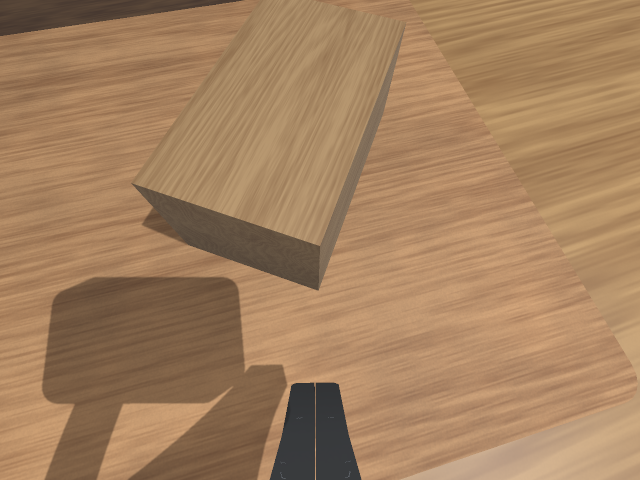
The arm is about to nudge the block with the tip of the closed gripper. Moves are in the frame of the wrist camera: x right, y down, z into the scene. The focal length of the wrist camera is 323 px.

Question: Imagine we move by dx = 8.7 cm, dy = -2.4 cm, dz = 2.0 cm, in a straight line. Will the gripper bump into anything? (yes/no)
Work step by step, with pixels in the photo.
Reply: Path of the gripper's tip: (315, 392) to (576, 292)
Height above the table: 4.4 cm to 3.6 cm
Nothing is in the way.
Answer: no

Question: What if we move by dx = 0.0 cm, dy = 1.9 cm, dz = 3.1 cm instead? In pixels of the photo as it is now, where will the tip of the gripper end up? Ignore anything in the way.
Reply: (316, 403)

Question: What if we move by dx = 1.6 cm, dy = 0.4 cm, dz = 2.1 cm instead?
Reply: (365, 376)

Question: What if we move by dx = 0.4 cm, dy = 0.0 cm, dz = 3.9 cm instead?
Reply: (327, 346)

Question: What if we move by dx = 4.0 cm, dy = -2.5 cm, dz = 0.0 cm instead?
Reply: (462, 302)

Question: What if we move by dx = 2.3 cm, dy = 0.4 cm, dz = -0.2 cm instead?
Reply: (400, 411)

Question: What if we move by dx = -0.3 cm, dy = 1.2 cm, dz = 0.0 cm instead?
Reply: (305, 437)
